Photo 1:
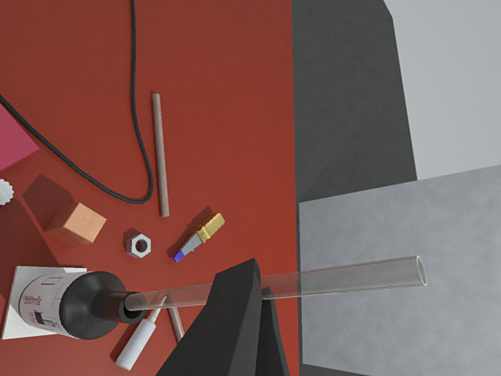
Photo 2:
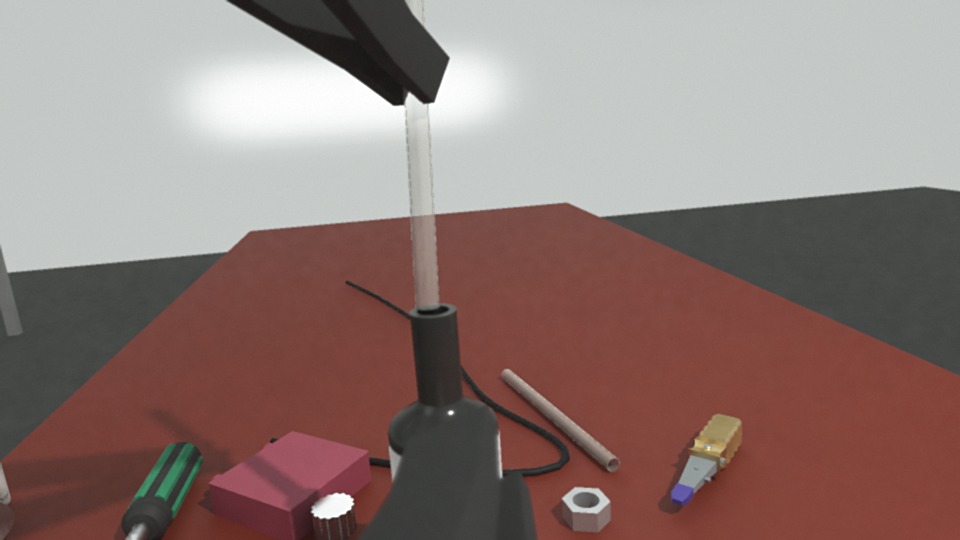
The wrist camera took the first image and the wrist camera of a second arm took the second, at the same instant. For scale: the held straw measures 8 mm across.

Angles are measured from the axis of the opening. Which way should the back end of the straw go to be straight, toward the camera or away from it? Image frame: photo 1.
Toward the camera, by 2°.

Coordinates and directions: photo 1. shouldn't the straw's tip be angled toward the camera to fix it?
no

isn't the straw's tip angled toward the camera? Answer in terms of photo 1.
yes

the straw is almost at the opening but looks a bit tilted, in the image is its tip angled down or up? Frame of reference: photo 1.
its tip is angled down.

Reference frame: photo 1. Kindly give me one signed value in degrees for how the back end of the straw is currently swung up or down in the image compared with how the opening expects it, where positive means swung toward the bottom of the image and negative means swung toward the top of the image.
-5°

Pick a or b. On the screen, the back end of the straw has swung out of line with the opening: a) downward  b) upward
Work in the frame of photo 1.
b

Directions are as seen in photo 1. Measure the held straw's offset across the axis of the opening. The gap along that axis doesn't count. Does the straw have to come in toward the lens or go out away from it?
out

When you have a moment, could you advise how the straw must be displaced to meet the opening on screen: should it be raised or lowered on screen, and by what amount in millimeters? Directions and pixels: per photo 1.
Lowered, 2.3 mm

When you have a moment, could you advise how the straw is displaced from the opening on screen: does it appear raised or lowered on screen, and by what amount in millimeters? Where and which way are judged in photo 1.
Raised, 2.3 mm

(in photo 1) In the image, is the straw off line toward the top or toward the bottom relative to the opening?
Toward the top
